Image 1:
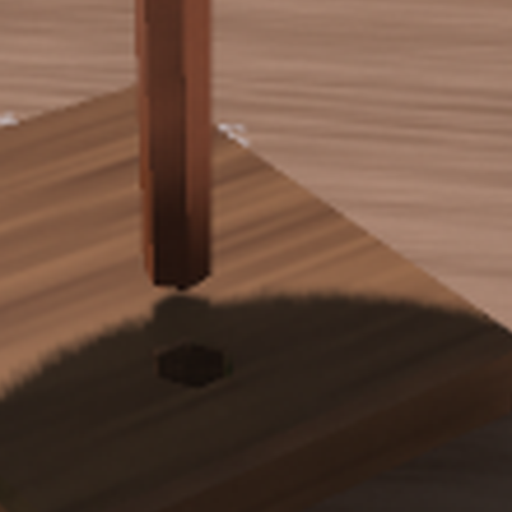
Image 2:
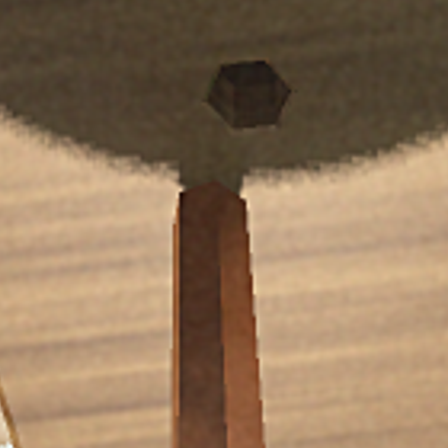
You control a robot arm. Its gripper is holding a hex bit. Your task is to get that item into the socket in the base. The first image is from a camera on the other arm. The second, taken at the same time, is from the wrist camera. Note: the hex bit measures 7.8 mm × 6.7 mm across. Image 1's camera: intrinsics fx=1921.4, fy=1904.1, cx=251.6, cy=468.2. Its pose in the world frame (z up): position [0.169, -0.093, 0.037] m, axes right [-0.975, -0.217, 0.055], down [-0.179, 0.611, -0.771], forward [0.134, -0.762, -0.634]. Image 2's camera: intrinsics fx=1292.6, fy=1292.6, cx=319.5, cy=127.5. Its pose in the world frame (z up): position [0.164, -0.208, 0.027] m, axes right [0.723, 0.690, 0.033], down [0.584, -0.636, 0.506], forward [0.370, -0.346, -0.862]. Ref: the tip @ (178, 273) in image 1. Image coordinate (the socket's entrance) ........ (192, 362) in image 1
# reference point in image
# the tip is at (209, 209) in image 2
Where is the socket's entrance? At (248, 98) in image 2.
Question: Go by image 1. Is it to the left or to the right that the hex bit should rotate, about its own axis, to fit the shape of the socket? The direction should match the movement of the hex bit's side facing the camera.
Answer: Left
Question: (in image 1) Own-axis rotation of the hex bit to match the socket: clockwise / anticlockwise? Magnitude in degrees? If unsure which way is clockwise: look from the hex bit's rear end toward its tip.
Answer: Clockwise, 11.1 degrees
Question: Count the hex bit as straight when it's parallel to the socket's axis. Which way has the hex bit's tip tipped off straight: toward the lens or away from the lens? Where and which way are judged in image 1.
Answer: Away from the lens, by 1.9°.
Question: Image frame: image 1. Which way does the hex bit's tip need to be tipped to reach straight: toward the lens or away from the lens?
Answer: Toward the lens, by 1.9°.
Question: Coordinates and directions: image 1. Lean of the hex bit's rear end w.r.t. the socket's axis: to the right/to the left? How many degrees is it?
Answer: Left, 2.7 degrees
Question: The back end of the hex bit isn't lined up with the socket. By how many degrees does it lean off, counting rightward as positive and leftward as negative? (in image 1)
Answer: -2.7°
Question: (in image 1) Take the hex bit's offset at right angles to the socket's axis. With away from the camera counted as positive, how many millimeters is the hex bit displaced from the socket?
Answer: 11 mm
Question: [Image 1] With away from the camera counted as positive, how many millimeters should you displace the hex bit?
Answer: -11 mm
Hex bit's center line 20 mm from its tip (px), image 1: (174, 117)
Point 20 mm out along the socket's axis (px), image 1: (199, 202)
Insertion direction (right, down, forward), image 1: [-0.06, 0.77, 0.63]
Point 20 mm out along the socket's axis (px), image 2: (245, 211)
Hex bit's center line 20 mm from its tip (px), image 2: (213, 336)
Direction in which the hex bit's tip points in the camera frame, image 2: [-0.09, -0.50, 0.86]
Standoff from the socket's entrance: 4 mm
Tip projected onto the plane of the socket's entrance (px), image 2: (211, 189)
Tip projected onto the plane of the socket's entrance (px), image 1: (177, 301)
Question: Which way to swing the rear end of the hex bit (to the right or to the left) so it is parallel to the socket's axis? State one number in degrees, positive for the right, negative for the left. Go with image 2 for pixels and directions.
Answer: -3.2
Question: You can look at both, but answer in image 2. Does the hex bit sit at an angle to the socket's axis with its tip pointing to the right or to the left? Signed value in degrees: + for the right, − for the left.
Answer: -3.2
